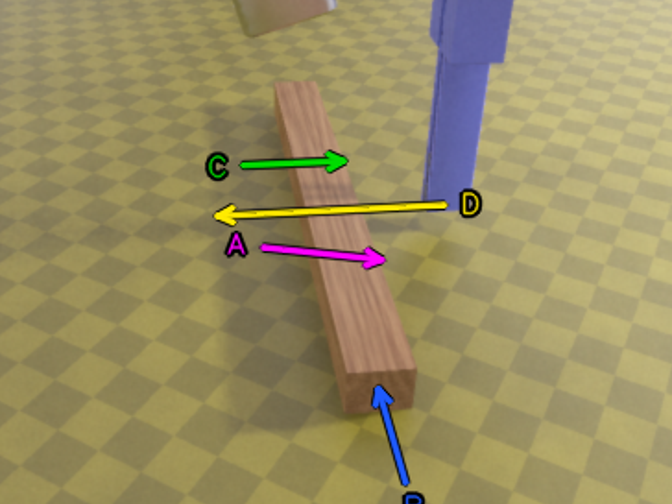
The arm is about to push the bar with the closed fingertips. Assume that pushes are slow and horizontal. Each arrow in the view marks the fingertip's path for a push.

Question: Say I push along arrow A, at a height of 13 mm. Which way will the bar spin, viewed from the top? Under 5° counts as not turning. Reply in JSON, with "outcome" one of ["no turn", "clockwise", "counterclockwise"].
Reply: {"outcome": "counterclockwise"}

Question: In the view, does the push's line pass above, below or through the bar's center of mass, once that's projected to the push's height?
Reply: Below it

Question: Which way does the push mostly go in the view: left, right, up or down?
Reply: right

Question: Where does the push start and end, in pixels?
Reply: From [263, 247] to [381, 259]
